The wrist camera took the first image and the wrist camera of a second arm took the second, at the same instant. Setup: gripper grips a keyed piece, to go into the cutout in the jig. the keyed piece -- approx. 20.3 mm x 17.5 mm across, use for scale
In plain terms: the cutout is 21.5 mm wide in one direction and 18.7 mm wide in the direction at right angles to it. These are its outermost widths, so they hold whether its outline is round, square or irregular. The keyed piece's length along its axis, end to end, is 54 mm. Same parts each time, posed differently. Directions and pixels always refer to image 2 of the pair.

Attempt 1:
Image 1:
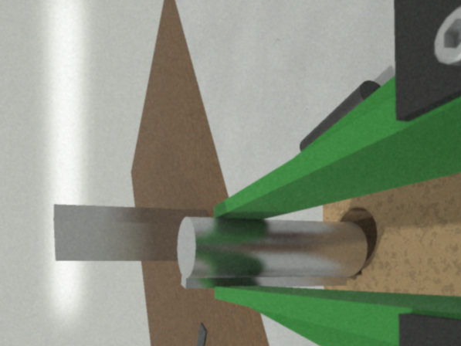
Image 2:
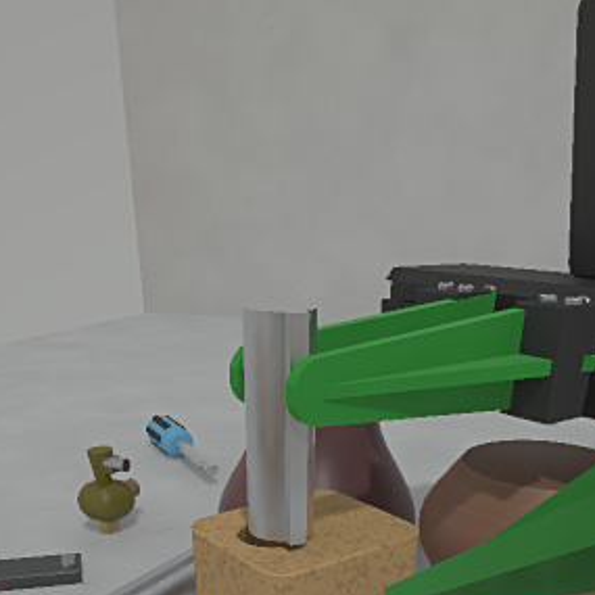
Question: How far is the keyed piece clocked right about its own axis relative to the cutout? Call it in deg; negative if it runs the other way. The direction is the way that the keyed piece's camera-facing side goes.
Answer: -14

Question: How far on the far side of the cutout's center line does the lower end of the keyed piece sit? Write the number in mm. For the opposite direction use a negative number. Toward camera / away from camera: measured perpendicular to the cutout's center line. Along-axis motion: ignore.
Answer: -3

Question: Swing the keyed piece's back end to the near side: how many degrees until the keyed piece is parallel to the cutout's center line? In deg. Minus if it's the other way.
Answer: 0
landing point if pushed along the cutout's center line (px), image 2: [281, 538]

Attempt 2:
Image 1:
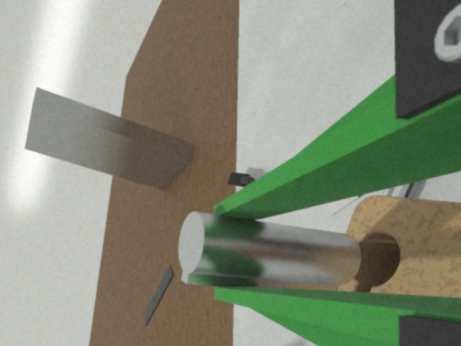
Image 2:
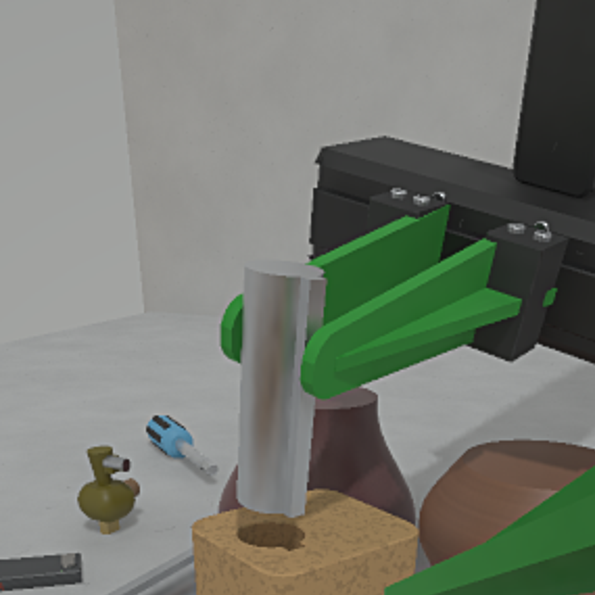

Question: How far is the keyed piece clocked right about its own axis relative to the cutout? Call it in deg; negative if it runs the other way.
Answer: 2

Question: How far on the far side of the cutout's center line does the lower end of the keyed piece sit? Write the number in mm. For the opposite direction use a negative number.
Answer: -4

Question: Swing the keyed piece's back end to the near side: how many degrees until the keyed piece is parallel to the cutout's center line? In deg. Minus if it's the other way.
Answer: -6
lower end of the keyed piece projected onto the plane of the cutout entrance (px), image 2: [270, 538]

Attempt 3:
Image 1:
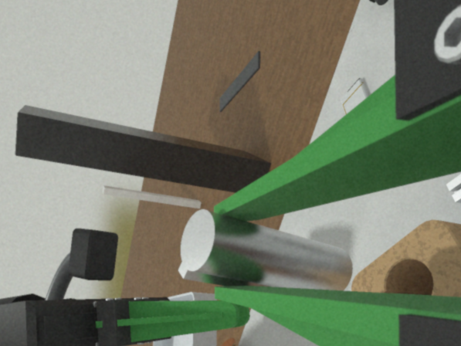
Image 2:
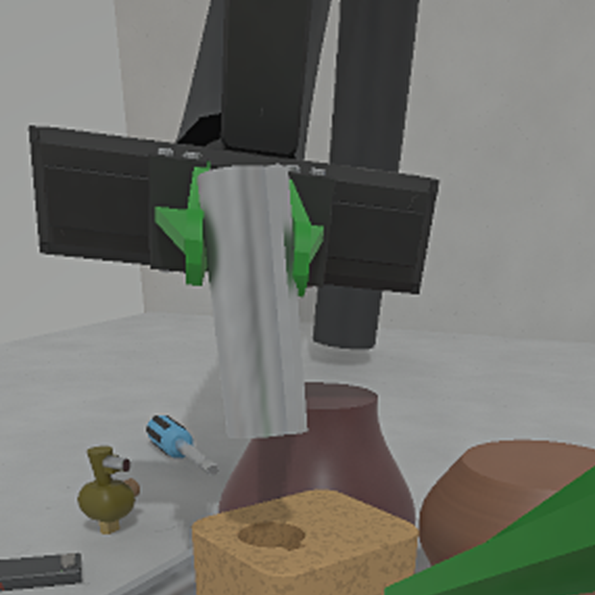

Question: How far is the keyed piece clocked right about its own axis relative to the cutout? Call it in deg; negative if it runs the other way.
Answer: 26

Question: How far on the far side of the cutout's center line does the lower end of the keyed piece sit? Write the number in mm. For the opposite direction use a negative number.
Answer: -5

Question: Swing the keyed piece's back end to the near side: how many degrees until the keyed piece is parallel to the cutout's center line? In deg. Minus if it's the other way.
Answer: 9
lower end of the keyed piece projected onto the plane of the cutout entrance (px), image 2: [264, 541]
